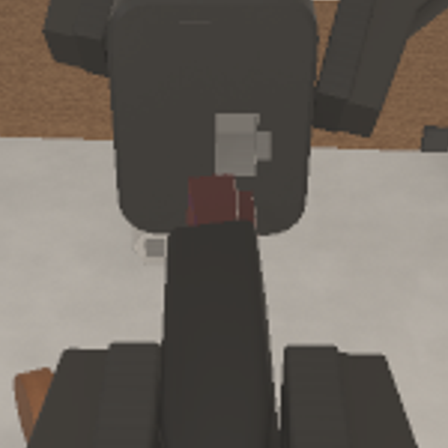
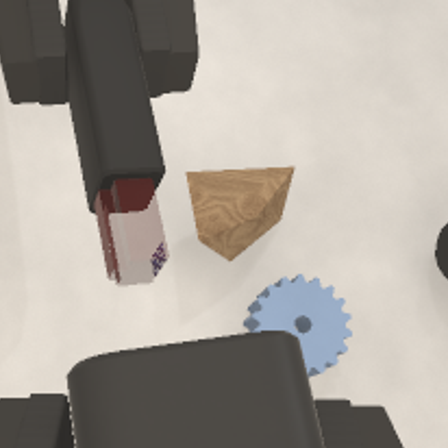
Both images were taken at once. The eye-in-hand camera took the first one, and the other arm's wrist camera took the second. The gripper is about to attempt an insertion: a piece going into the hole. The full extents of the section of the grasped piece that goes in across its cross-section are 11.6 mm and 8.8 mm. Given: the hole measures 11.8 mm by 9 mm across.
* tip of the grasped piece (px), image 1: (216, 208)
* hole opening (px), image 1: (235, 145)
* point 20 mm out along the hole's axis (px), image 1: (236, 214)
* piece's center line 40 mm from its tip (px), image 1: (222, 407)
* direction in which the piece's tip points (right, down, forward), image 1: [0.01, -0.58, 0.81]
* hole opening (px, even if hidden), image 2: (143, 382)
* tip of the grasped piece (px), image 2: (142, 273)
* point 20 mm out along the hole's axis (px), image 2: (124, 269)
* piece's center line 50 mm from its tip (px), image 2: (92, 27)
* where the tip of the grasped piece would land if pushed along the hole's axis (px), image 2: (161, 379)
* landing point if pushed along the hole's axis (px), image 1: (218, 144)

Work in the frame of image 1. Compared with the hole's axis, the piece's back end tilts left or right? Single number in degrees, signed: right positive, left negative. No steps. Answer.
2

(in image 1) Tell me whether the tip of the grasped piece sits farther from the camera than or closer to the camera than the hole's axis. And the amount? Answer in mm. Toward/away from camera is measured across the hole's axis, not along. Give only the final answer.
closer, 0.2 mm

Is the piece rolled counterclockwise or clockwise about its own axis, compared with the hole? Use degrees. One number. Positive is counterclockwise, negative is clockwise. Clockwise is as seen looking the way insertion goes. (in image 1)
8

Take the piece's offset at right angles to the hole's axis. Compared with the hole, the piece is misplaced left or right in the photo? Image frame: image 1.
Left

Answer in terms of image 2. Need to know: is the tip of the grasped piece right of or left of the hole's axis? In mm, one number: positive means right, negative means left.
2.9

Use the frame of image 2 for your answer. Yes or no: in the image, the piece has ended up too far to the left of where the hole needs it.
No
